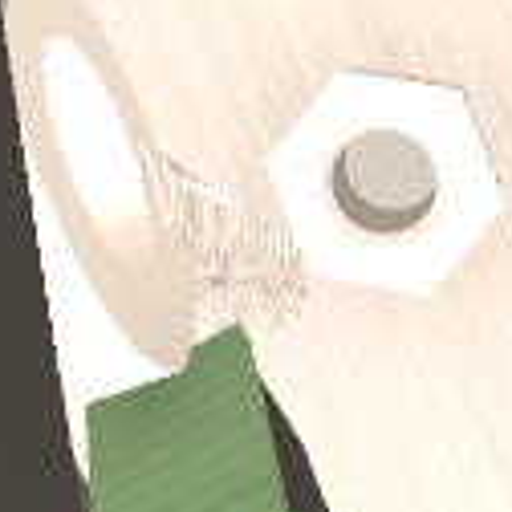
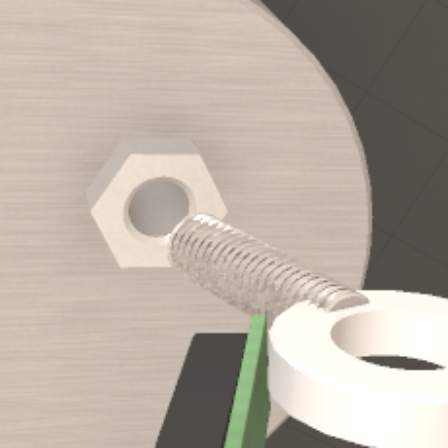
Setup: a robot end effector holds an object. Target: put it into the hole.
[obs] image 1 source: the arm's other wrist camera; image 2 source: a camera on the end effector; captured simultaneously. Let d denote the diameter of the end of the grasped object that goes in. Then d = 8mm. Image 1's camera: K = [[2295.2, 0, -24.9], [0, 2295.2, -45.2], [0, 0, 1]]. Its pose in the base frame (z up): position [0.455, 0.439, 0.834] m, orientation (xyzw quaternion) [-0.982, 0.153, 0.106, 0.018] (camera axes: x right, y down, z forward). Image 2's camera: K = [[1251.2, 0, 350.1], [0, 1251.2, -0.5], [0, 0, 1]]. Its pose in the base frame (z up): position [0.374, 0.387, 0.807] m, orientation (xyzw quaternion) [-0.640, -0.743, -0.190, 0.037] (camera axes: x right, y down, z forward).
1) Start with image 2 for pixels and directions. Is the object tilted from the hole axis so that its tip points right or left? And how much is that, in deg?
left, 21°

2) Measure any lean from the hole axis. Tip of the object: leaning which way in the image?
Left

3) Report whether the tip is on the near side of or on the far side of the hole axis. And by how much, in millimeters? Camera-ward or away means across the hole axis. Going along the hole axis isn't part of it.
near side, 8.6 mm

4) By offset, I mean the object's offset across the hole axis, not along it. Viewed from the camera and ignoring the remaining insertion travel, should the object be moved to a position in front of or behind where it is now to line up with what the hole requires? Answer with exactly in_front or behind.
behind
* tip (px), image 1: [258, 286]
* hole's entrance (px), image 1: [383, 182]
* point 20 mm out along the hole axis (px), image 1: [373, 207]
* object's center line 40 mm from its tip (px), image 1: [47, 158]
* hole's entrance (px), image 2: [160, 211]
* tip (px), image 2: [194, 243]
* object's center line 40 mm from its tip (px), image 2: [416, 370]
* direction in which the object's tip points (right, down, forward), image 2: [-0.62, -0.15, 0.77]
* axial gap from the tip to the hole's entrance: 30.7 mm
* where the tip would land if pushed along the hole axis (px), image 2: [154, 153]
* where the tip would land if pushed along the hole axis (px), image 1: [292, 235]

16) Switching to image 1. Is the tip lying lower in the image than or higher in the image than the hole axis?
lower

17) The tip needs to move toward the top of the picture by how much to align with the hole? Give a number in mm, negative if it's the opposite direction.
4.7
